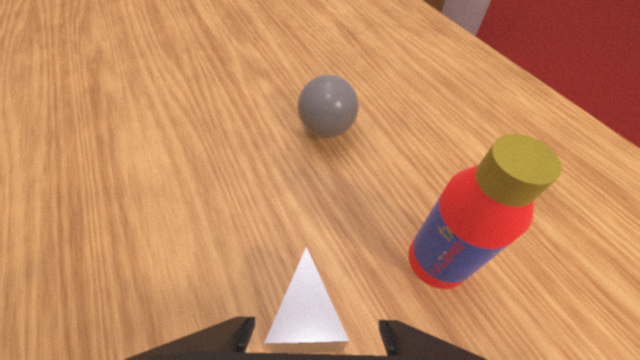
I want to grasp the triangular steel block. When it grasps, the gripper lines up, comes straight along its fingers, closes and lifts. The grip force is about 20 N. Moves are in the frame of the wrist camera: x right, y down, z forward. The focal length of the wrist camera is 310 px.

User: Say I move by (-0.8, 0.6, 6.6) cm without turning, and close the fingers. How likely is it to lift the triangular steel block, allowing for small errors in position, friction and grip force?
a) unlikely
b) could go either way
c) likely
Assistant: b

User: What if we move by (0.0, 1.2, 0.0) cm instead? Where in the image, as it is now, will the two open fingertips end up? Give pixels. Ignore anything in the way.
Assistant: (256, 352) and (379, 355)

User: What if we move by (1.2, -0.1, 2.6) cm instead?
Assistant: (292, 294) and (393, 296)

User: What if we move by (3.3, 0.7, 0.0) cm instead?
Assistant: (340, 339) and (463, 341)
